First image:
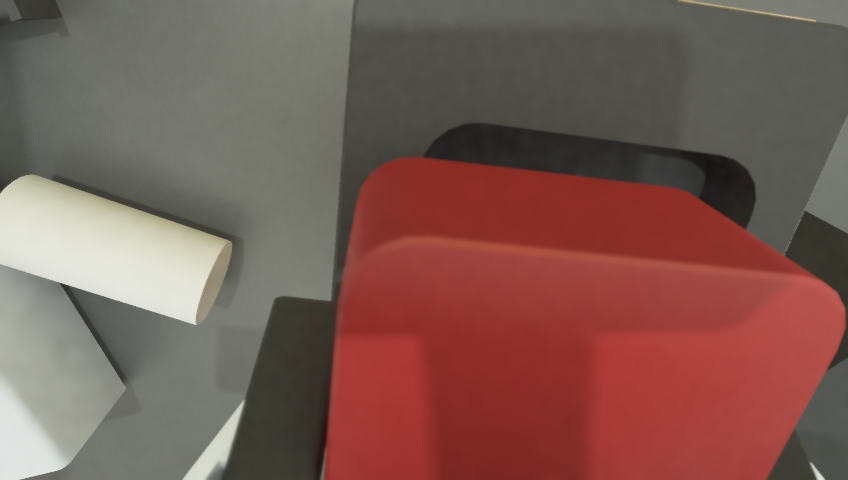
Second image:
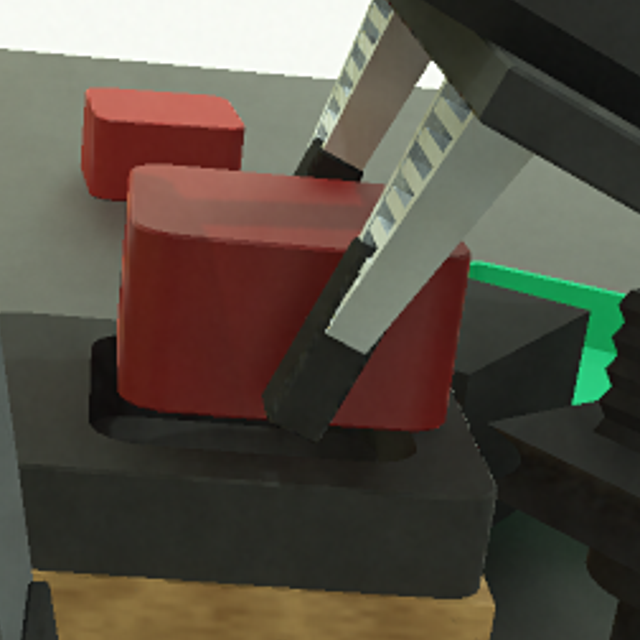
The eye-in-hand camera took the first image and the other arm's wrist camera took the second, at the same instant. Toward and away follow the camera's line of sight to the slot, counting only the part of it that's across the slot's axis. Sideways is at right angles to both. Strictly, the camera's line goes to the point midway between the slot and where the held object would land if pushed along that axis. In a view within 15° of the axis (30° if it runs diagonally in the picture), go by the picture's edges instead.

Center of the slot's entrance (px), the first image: (561, 294)
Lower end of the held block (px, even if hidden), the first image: (510, 327)
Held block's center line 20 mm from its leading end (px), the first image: (550, 443)
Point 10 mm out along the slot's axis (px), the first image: (580, 334)
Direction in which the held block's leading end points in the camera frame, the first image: [-0.05, -0.42, 0.91]
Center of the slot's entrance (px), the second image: (246, 394)
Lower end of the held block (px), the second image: (273, 372)
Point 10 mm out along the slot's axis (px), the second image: (254, 326)
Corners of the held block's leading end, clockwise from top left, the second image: (119, 317), (402, 341), (448, 435), (121, 408)
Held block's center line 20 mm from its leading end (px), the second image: (290, 226)
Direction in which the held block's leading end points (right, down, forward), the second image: [-0.10, 0.90, 0.43]
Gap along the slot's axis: 6.2 mm
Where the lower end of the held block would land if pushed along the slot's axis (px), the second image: (267, 415)
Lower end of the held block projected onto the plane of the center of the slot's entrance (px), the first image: (503, 302)
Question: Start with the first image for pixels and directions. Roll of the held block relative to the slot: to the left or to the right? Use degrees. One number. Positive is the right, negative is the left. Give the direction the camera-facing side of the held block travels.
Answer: 0
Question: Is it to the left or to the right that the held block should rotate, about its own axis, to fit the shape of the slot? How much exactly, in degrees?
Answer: 0 degrees
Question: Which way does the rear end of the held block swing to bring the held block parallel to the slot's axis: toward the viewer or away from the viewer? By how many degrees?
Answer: Toward, 1 degree
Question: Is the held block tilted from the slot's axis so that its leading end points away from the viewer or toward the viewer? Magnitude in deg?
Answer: Toward, 1 degree
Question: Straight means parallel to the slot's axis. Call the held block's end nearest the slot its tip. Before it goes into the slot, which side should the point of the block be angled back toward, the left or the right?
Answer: It should be angled back toward the right.
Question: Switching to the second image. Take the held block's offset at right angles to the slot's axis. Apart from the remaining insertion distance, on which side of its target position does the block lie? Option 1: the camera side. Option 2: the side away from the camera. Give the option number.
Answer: 1
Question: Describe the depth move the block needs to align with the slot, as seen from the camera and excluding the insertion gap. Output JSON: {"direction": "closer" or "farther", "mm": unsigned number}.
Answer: {"direction": "farther", "mm": 7.5}
